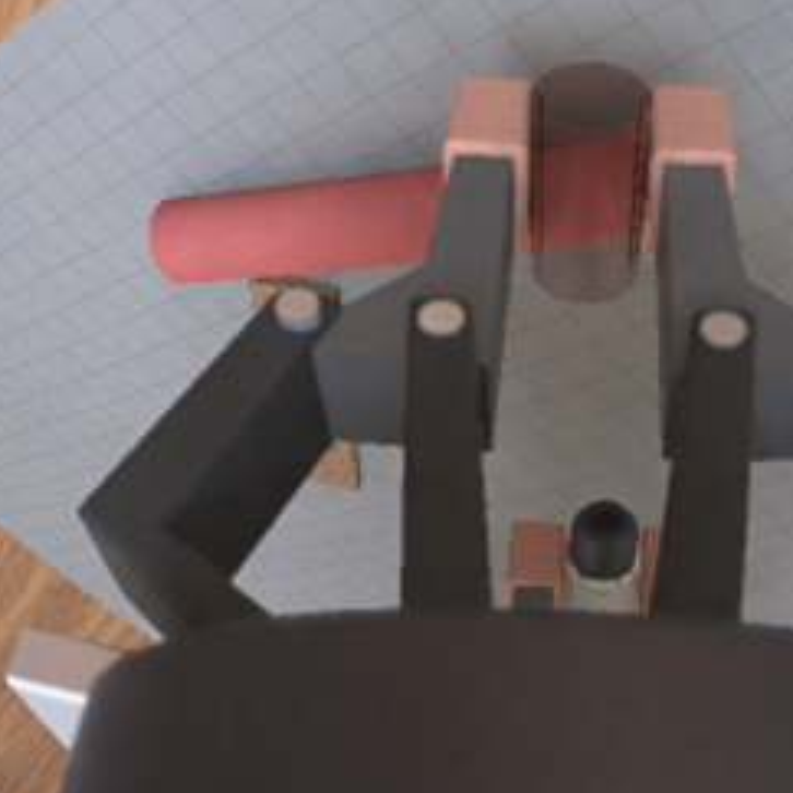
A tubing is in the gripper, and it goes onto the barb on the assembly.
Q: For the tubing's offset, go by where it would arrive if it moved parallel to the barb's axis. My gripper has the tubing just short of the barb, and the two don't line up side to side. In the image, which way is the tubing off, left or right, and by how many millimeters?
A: Left, 6 mm
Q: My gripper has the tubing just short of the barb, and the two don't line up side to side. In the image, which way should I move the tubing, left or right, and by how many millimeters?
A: Right, 6 mm
